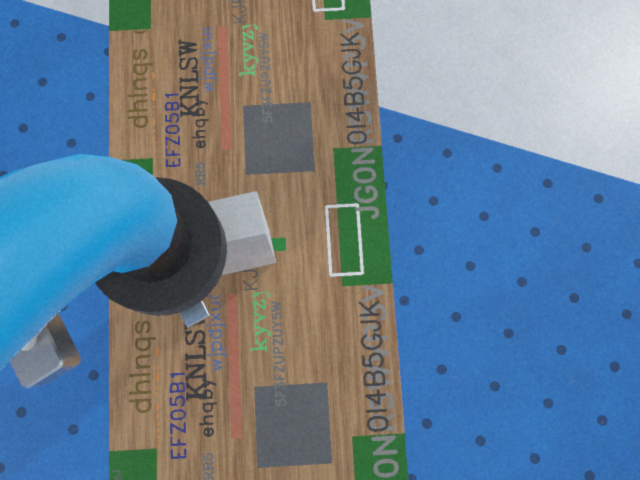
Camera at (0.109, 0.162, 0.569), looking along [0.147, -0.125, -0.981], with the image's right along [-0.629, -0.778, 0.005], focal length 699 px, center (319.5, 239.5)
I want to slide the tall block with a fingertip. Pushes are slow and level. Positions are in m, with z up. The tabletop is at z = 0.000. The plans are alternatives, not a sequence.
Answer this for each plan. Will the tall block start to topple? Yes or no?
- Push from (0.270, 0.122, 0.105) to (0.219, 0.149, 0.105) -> Yes
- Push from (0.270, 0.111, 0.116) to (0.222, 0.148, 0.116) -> Yes
